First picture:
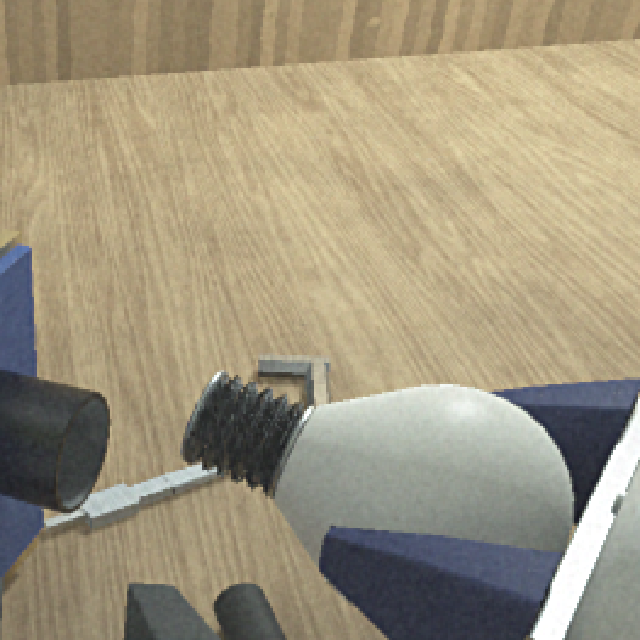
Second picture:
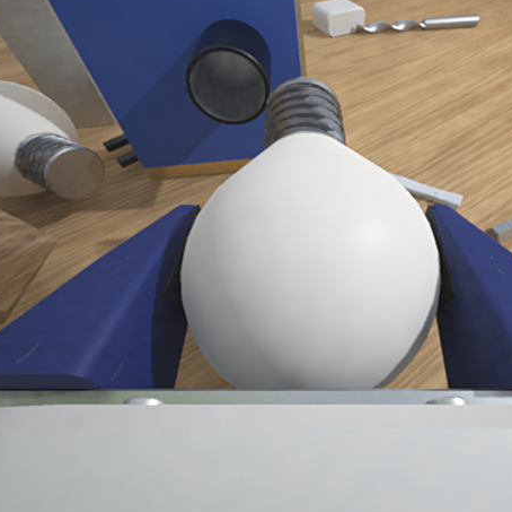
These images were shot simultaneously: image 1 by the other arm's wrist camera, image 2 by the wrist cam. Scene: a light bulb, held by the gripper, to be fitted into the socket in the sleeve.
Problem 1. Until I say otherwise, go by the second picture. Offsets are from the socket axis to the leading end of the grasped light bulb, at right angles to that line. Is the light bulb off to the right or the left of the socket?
It's off to the right.
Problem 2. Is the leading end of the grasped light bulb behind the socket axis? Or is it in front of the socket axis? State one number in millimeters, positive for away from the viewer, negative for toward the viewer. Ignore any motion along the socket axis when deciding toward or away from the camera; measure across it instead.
-6.7
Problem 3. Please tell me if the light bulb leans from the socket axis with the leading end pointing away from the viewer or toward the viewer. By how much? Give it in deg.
10° toward
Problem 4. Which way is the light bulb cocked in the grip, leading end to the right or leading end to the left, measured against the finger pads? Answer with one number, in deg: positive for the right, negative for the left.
-5
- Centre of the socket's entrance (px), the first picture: (83, 454)
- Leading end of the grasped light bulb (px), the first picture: (201, 415)
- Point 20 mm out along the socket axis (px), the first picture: (158, 474)
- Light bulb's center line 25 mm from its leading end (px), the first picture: (293, 453)
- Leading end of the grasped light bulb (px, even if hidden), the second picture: (303, 108)
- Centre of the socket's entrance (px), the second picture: (228, 89)
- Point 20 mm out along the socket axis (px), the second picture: (222, 116)
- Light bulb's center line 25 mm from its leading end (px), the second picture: (306, 163)
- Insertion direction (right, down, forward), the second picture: [-0.10, -0.73, 0.68]
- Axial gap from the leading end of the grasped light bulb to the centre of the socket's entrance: 20.0 mm
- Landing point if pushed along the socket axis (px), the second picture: (300, 82)
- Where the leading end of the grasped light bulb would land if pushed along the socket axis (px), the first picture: (130, 398)
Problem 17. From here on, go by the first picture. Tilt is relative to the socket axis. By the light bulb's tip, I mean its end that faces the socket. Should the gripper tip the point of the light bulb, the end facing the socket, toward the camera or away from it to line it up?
Away from it
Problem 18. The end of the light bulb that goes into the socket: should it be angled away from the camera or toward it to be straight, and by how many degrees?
Away from the camera, 4°
